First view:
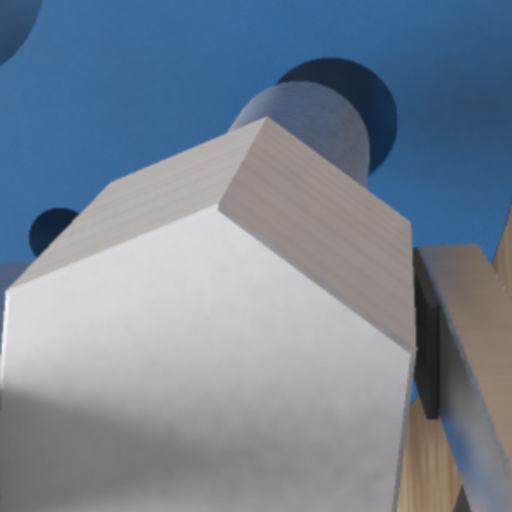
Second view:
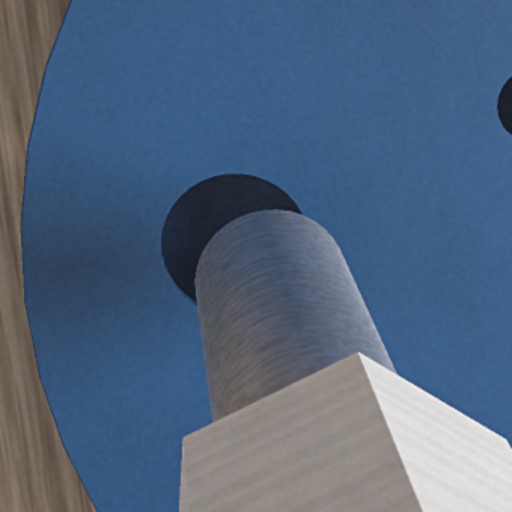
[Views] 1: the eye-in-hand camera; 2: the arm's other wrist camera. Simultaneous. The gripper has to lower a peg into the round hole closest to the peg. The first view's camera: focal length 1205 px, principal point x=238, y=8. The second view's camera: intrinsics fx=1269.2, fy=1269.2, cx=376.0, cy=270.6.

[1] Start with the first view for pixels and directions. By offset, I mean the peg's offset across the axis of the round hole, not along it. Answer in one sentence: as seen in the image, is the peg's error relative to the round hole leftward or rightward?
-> Its error is leftward.

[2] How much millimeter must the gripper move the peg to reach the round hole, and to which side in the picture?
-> 6.4 mm to the right

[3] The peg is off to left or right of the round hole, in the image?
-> Left

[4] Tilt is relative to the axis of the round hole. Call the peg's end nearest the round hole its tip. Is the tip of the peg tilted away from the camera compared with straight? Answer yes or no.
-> yes

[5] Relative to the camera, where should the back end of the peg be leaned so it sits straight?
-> Away from the camera

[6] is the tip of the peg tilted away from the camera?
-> yes

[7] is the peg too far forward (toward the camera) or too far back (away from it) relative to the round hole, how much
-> too far forward, 1.0 mm

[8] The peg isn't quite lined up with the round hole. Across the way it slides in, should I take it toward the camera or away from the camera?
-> away

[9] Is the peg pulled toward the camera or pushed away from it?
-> pulled

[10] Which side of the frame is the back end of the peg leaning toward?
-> Left
